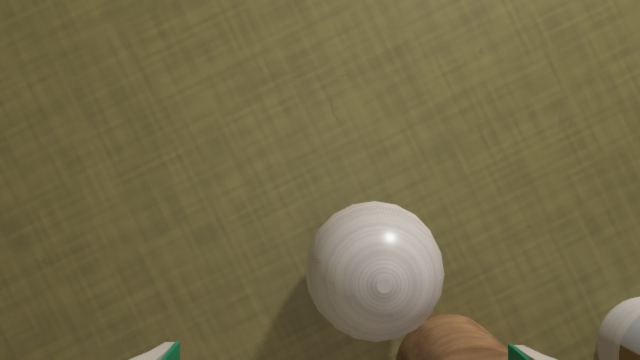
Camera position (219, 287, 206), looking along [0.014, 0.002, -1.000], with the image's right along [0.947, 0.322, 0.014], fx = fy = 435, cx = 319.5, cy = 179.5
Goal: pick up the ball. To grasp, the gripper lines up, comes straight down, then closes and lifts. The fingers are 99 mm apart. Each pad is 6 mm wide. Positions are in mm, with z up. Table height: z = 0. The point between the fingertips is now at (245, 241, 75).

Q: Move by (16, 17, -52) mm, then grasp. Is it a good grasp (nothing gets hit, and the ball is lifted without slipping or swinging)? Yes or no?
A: Yes

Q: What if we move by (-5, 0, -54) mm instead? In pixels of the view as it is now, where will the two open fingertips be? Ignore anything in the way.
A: (209, 296) and (440, 298)
